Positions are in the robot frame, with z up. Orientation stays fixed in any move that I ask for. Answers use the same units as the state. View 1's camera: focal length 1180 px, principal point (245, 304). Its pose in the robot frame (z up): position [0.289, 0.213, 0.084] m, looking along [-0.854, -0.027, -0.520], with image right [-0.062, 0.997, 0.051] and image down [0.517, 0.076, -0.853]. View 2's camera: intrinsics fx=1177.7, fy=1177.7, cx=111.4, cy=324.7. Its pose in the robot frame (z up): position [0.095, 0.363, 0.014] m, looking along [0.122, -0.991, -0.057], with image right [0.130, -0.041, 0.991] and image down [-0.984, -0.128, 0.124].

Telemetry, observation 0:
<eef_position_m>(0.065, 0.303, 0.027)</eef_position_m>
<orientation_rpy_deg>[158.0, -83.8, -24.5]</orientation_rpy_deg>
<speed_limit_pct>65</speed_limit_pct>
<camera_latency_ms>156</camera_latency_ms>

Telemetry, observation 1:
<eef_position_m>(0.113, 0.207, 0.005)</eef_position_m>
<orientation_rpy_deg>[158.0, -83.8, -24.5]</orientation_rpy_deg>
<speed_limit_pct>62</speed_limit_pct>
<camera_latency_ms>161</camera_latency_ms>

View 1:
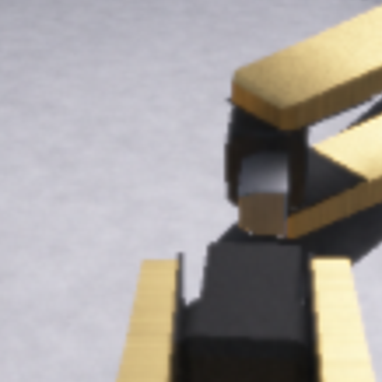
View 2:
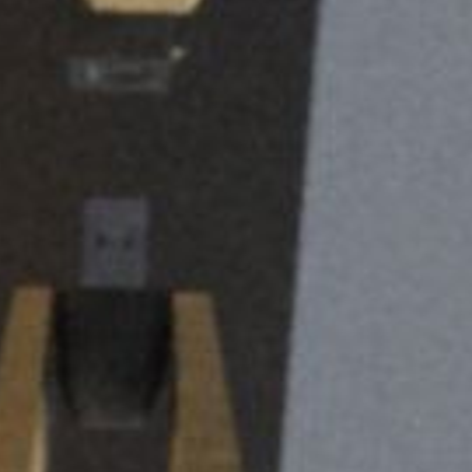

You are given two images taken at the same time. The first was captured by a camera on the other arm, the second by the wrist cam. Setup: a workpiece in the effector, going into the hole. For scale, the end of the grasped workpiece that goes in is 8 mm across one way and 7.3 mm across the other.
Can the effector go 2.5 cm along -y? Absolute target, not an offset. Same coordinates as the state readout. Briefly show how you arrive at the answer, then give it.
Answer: Now at (0.113, 0.207, 0.005)
Move by (0.000, -0.025, 0.000)
x: 0.113 + 0.000 = 0.113
y: 0.207 - 0.025 = 0.182
z: 0.005 + 0.000 = 0.005
Answer: (0.113, 0.182, 0.005)
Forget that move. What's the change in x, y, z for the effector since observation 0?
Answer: (0.048, -0.096, -0.022)
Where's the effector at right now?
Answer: (0.113, 0.207, 0.005)
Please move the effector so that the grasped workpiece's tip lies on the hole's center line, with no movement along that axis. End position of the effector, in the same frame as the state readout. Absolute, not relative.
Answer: (0.113, 0.207, 0.005)
